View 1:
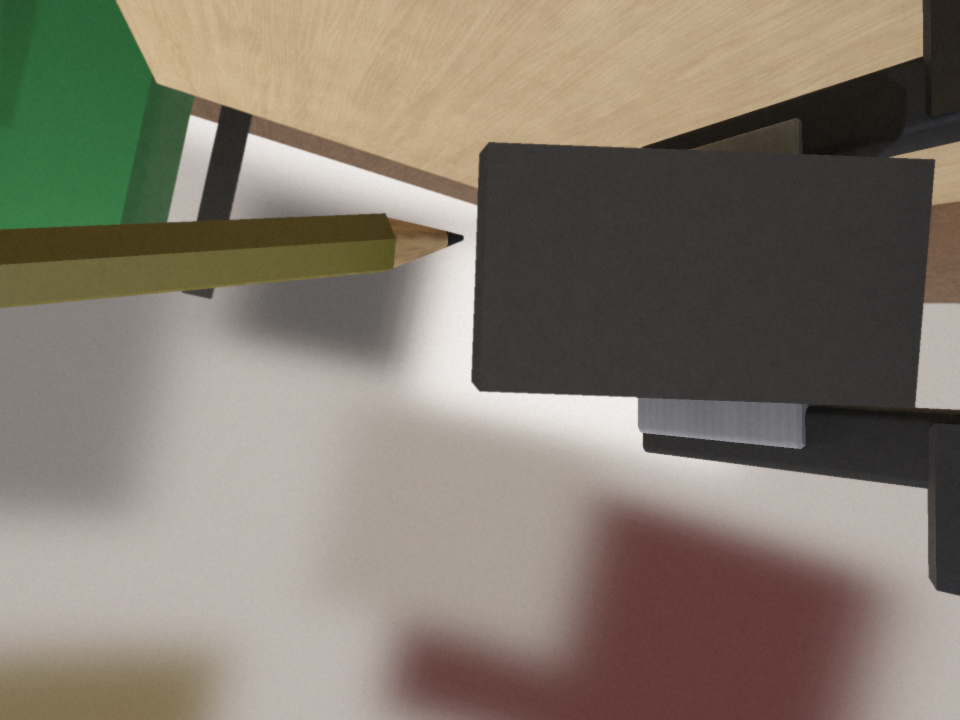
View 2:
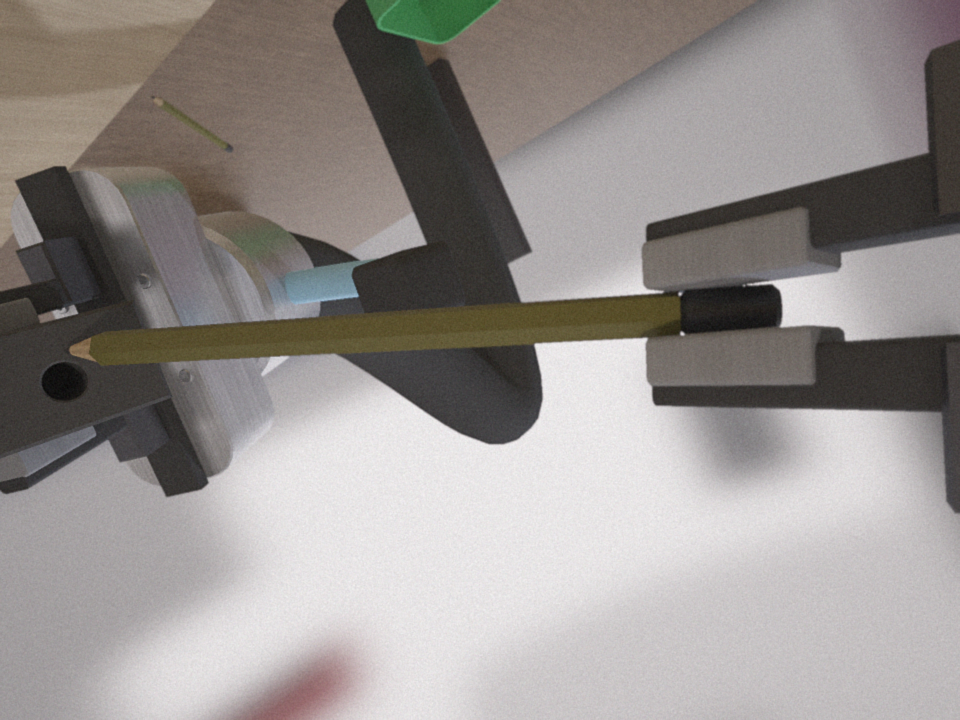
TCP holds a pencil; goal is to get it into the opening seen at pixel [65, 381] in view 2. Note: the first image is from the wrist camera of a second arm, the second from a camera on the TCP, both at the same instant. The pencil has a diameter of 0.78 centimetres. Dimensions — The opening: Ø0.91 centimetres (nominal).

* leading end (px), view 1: (462, 237)
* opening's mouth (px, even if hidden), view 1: (475, 289)
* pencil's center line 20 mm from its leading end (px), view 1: (316, 248)
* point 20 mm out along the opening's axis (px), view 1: (331, 284)
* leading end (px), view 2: (64, 350)
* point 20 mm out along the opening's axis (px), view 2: (77, 381)
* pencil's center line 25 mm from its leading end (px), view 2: (151, 345)
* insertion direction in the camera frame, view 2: [-0.64, 0.03, 0.77]
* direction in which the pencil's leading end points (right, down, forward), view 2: [-0.95, 0.04, 0.30]
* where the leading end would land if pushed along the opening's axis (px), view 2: (63, 351)
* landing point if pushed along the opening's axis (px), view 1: (477, 238)
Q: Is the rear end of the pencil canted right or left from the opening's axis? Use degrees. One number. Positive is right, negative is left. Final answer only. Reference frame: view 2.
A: 33
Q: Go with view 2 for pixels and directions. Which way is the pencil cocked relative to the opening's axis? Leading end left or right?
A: left
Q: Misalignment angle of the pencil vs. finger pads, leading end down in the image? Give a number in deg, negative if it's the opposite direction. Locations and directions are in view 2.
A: 0
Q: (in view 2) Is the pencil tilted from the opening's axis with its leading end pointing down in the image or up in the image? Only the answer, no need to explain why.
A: down
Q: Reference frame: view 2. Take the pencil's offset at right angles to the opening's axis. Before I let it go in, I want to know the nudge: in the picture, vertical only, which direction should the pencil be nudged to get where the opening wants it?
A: Down
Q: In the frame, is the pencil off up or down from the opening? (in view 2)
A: up
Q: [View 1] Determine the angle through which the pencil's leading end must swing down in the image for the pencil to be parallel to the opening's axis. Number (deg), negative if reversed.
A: 6
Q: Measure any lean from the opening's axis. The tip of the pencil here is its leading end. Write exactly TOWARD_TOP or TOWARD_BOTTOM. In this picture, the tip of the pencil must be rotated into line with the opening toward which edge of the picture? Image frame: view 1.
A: TOWARD_BOTTOM
